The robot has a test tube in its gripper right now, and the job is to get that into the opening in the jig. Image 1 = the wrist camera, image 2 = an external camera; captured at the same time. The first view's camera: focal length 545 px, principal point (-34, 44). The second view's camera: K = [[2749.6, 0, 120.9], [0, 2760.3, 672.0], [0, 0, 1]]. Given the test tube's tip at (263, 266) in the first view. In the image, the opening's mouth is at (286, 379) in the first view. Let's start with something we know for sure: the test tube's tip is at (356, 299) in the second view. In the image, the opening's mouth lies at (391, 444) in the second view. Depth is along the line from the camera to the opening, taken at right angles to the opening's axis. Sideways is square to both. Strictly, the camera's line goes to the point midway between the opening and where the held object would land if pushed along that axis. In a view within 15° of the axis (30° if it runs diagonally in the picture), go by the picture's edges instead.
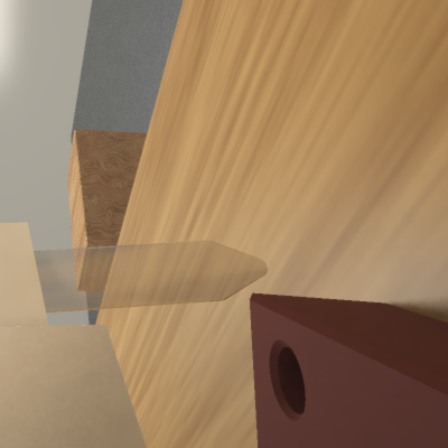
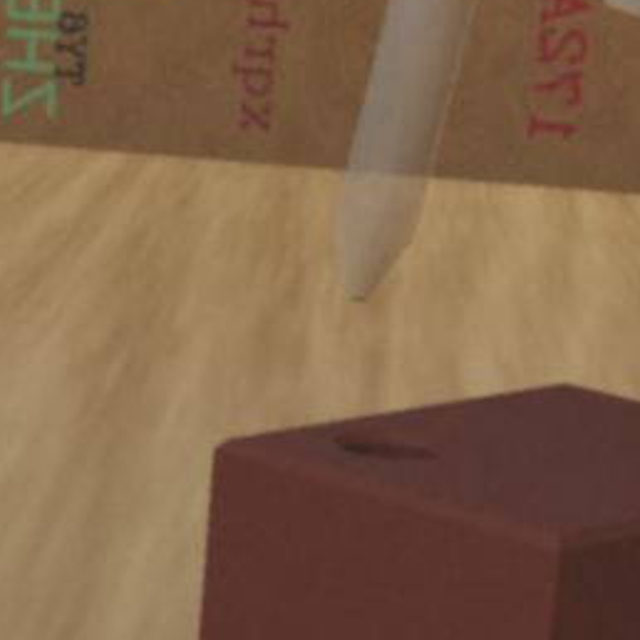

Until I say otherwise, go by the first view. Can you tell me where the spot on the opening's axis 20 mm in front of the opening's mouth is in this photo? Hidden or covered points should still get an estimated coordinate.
(174, 369)
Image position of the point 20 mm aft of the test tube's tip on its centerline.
(143, 274)
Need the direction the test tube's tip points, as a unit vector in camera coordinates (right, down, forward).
[1.00, -0.03, 0.07]
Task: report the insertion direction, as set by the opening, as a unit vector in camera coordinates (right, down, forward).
[1.00, 0.05, -0.07]
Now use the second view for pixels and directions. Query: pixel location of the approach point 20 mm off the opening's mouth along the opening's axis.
(410, 256)
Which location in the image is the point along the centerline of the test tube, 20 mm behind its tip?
(400, 126)
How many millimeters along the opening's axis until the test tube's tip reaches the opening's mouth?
10 mm
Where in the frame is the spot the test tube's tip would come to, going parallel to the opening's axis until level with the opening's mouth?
(347, 388)
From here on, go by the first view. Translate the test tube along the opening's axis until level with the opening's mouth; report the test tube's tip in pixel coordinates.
(329, 271)
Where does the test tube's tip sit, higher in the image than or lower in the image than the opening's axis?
Higher
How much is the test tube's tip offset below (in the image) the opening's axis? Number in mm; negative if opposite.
-17
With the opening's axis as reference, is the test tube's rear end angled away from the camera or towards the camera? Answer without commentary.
Towards
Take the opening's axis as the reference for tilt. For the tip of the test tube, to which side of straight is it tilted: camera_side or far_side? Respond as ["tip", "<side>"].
["tip", "far_side"]
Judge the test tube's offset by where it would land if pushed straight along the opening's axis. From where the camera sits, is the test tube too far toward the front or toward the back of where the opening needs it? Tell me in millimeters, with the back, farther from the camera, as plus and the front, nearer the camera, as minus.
-21 mm
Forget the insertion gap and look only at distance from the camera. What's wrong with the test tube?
Too close to the camera.
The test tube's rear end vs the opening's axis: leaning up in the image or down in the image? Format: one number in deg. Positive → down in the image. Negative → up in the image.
7
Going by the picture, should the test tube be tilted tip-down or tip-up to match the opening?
tip-down
